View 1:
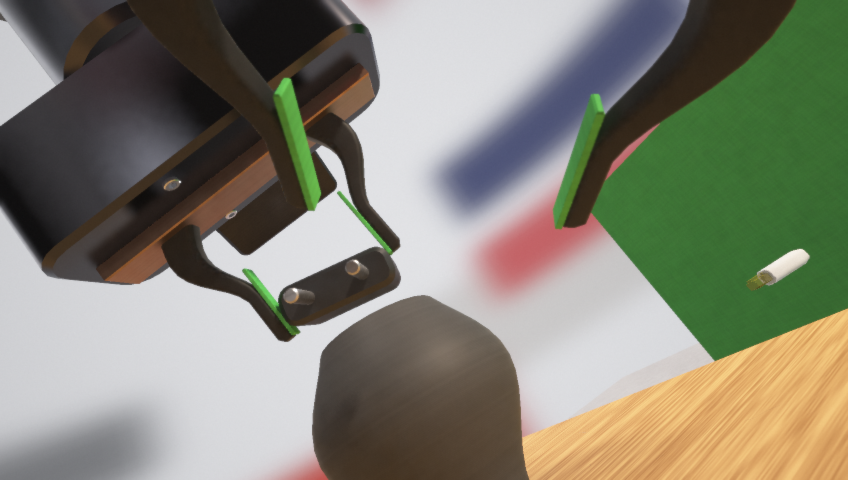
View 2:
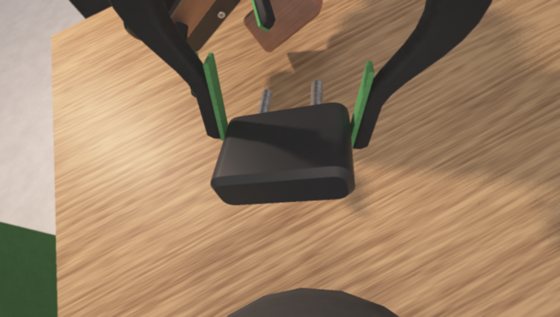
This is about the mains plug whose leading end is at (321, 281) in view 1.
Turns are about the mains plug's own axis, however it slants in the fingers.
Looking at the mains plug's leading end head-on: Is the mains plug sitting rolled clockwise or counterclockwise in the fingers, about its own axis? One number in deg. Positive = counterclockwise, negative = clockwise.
-16
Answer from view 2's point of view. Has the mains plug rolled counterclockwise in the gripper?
Yes
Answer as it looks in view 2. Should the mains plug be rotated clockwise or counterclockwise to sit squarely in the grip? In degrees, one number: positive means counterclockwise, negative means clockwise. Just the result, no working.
-16
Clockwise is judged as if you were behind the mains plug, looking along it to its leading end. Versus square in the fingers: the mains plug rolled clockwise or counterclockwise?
Counterclockwise
